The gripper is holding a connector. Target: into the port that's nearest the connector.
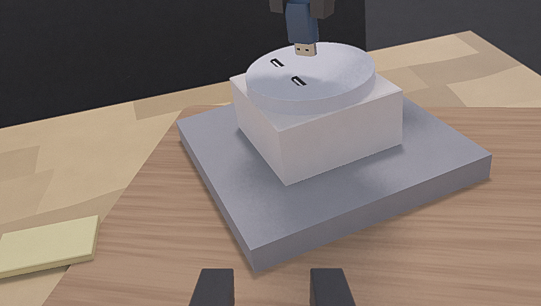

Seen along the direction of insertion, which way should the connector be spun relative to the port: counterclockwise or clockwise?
It should be spun clockwise.
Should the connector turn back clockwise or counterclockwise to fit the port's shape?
clockwise
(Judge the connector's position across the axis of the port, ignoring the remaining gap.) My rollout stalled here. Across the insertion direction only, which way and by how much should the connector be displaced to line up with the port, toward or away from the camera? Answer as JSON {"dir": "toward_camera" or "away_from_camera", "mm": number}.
{"dir": "toward_camera", "mm": 5}
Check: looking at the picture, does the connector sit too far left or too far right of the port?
Too far right
